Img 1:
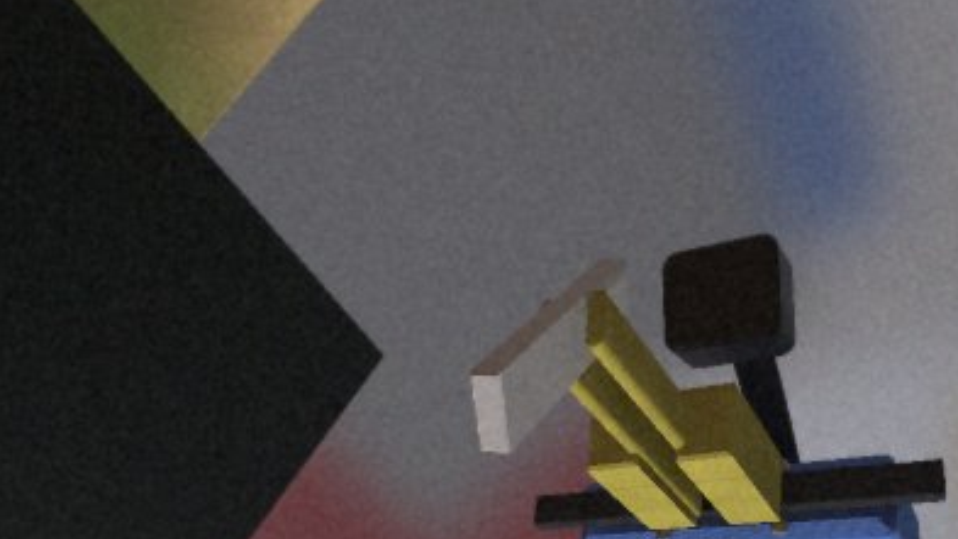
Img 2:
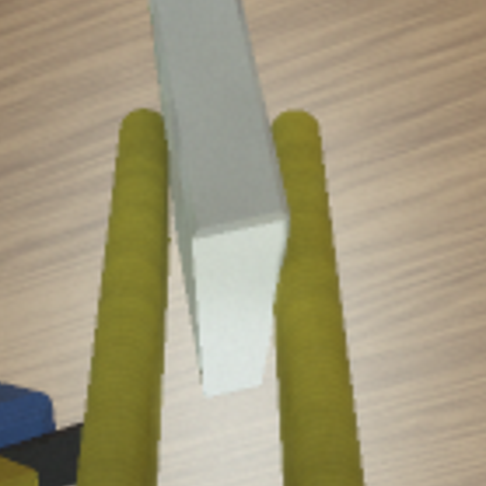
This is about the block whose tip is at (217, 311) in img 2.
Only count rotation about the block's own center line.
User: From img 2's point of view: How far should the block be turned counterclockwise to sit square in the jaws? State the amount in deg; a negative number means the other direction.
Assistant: -11.6

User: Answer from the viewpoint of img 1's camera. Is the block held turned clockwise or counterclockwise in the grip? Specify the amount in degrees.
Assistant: clockwise, 11.6°

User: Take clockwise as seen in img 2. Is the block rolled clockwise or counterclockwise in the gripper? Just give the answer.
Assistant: counterclockwise

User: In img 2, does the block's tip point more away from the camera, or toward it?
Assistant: away
